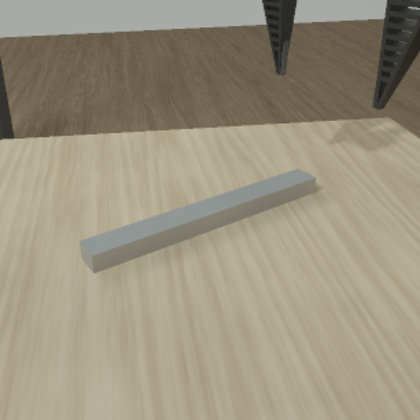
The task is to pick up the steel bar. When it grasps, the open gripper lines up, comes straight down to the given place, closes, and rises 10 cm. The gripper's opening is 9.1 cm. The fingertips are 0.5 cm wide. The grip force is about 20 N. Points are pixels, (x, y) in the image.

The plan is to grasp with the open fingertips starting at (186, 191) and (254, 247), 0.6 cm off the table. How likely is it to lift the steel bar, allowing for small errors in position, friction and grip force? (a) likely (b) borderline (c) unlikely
a
